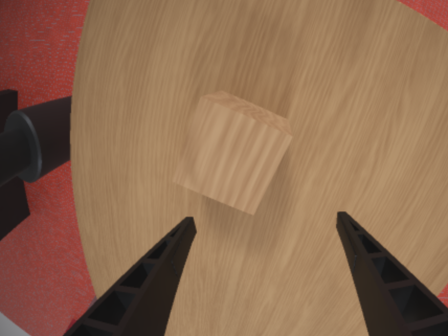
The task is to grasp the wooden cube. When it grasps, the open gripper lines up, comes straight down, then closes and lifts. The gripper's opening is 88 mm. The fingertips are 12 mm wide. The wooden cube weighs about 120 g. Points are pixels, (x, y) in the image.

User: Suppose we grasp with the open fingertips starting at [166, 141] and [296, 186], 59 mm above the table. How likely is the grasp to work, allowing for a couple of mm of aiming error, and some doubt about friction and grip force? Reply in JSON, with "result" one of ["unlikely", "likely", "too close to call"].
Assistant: {"result": "too close to call"}
